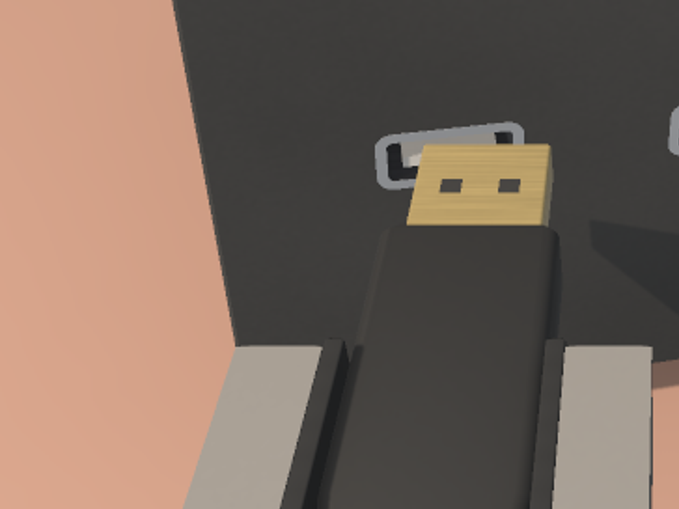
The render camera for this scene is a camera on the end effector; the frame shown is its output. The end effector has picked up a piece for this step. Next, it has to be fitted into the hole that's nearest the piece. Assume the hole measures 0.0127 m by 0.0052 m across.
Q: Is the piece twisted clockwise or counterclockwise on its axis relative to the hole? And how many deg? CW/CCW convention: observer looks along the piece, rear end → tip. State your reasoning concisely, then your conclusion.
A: Across its tip, its midline runs from (425, 160) to (552, 160)
Matched to the hole, that would run from (425, 157) to (552, 163)
So it's rolled about 4° counterclockwise
Answer: Counterclockwise, 4°

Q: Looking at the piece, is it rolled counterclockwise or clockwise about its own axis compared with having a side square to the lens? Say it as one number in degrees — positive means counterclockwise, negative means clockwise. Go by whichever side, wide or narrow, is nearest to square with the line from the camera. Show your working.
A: Across its tip, its midline runs from (425, 160) to (552, 160)
Square to the camera, that would run from (425, 151) to (551, 169)
So it's rolled about 11° counterclockwise
Answer: +11

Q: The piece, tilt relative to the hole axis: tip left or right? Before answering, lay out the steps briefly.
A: Tip at (489, 160)
30 mm back along its center line: (445, 432)
If it were straight, that would be at (538, 425)
The difference has a component of 93.8 px left
At about 13.23 px/mm, that's 93.8 / 13.23 = 7.1 mm
Its rear end leans asin(7.1 / 30) = 14° that way, so its tip points right
Answer: Right

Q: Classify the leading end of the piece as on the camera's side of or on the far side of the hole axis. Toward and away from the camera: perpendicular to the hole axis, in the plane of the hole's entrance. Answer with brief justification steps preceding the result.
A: Tip at (489, 160), hole at (450, 155)
Gap along the axis ≈ 7.8 mm
Pushed straight in, it lands at (479, 106)
Its miss has a component of 42.9 px towards the camera
Scale that way ≈ 7.38 px/mm
Offset = 42.9 / 7.38 = 5.8 mm
Answer: Camera's side
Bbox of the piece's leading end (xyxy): [423, 142, 553, 177]
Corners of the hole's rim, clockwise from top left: (386, 144), (513, 130), (513, 167), (388, 181)
